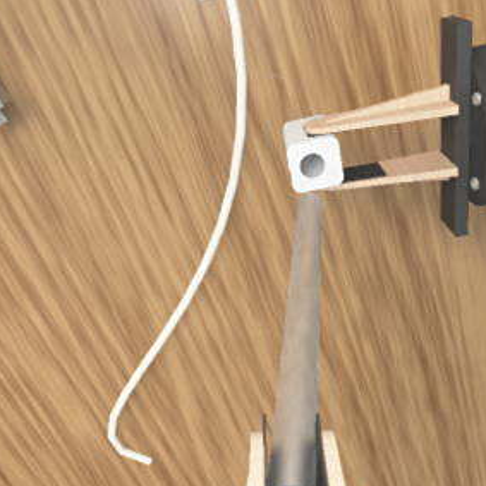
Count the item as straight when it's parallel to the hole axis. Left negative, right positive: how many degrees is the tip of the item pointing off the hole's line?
6.0°
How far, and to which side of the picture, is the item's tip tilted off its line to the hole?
6.0° to the right
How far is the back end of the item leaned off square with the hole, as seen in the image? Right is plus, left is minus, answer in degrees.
-6.0°
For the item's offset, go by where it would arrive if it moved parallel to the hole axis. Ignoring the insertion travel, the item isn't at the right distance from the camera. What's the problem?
It's too far from the camera.
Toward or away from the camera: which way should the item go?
Toward the camera
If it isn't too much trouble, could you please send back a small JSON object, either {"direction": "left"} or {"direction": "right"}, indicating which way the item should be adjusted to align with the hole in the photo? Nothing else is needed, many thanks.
{"direction": "right"}
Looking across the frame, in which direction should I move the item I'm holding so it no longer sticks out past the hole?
To the right.
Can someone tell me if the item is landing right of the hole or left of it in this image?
It's landing left of it.
